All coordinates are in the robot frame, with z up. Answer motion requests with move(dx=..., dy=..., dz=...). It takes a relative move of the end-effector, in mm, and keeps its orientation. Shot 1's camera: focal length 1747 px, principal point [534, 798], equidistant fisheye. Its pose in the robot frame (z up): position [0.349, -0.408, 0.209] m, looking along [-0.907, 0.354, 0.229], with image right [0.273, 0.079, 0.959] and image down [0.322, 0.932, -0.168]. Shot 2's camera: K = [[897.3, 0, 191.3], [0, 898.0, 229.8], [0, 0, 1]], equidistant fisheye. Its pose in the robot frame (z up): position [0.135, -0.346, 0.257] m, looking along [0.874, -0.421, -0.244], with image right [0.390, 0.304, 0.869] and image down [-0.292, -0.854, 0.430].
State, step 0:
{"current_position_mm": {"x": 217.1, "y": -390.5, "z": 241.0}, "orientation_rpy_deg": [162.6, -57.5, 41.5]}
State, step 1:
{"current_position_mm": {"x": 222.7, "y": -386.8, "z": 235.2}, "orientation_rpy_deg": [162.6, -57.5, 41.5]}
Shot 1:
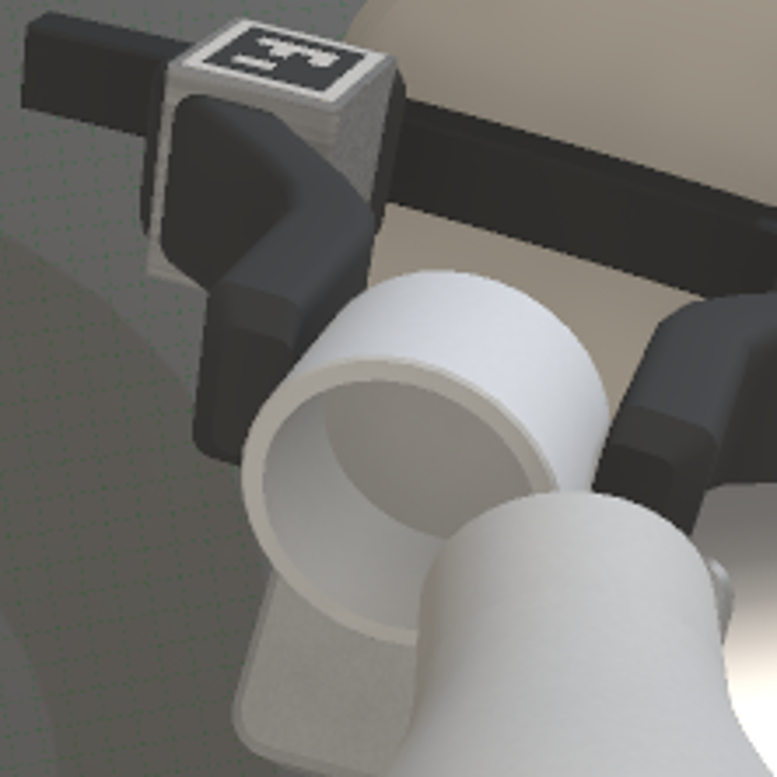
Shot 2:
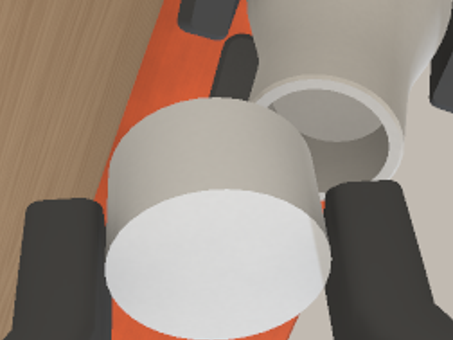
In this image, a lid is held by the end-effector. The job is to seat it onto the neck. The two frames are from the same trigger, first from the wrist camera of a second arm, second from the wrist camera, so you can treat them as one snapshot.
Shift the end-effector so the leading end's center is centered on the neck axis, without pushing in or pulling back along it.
move(dx=1.9, dy=3.6, dz=11.4)
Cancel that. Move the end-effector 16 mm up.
move(dx=0.0, dy=0.0, dz=16.0)
